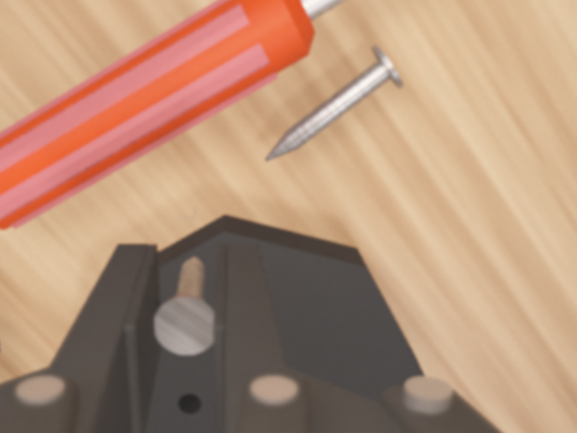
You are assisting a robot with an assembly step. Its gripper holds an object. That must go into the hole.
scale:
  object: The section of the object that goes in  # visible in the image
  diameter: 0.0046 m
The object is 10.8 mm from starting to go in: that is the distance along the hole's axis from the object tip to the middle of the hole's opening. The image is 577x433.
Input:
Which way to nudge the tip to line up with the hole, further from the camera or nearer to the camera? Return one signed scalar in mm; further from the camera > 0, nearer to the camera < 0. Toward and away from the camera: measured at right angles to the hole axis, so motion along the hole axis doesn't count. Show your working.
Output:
Tip at x=195, y=258, hole at x=189, y=404
Gap along the axis ≈ 10.8 mm
Pushed straight in, it lands at x=197, y=240
Its miss has a component of 163.5 px nearer to the camera
Scale that way ≈ 4.13 px/mm
Offset = 163.5 / 4.13 = 39.6 mm
Final answer: 39.6

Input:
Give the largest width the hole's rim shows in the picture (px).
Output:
24

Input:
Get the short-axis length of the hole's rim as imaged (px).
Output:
20

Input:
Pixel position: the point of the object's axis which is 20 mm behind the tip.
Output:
x=189, y=299

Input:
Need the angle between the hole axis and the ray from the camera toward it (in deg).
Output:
32

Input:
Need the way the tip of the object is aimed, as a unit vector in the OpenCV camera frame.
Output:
[0.00, -0.41, 0.91]

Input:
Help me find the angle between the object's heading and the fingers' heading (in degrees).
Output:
0
